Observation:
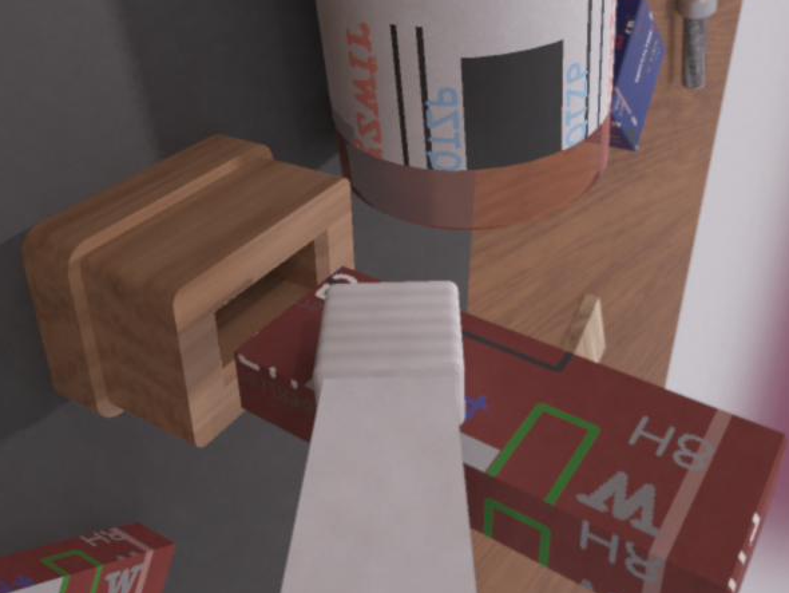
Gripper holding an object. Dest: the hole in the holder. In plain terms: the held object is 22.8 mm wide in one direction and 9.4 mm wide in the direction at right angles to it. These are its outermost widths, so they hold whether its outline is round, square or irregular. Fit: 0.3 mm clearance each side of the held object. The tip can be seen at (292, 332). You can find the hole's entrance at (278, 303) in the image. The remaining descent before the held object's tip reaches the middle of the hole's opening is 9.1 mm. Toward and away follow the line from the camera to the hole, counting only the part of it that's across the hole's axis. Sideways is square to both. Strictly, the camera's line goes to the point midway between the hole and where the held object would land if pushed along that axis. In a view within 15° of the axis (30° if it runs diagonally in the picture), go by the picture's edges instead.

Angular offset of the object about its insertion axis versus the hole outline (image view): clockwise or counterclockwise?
counterclockwise

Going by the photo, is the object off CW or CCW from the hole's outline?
It's off 2° CCW.

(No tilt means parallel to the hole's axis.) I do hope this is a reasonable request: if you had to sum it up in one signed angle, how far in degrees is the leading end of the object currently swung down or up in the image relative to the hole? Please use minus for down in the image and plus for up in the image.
+3°

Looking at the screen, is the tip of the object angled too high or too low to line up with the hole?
Too high

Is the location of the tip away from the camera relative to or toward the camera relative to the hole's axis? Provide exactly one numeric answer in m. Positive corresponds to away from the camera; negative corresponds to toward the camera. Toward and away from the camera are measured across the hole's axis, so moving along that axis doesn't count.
-0.0080

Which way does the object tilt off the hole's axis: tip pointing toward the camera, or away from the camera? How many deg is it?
away, 1°
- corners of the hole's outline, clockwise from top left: (222, 315), (322, 241), (325, 294), (230, 372)
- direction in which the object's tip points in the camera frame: [-0.83, -0.25, 0.50]
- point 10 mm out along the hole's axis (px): (331, 323)
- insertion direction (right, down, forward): [-0.85, -0.21, 0.48]
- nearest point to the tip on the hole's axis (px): (327, 321)
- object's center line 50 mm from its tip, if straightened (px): (647, 467)
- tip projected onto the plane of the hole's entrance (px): (241, 312)
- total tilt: 3°
